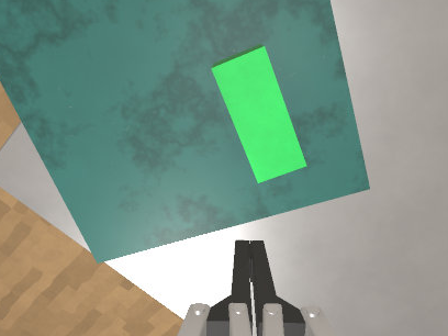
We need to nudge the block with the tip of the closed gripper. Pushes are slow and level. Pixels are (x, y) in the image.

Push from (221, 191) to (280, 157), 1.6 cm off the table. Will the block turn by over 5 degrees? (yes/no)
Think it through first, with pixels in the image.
In the image, it goes mostly right.
The center of mass is at (259, 113).
The push's line passes below the center of mass.
Pushing right, below the center of mass, turns it counterclockwise.
Answer: yes
